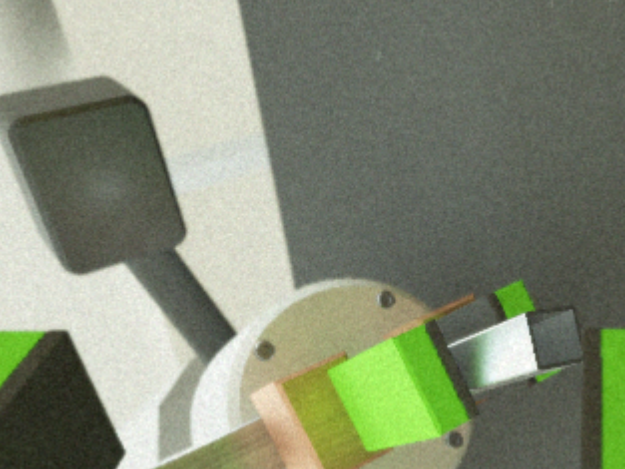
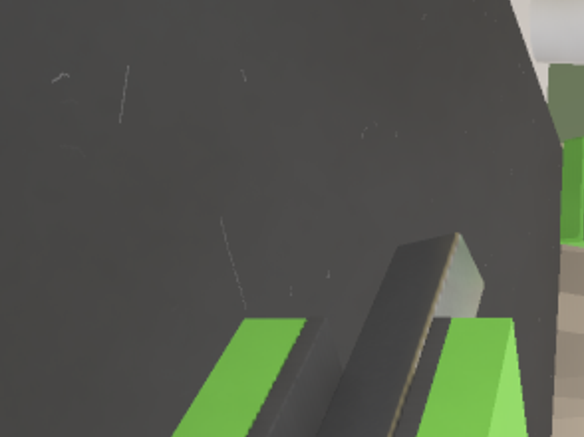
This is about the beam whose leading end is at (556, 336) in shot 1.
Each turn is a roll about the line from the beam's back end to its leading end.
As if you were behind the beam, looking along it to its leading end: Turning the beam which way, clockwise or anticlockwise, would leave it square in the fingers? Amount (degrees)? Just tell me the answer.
14.8° clockwise
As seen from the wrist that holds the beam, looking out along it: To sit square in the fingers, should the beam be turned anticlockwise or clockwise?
clockwise
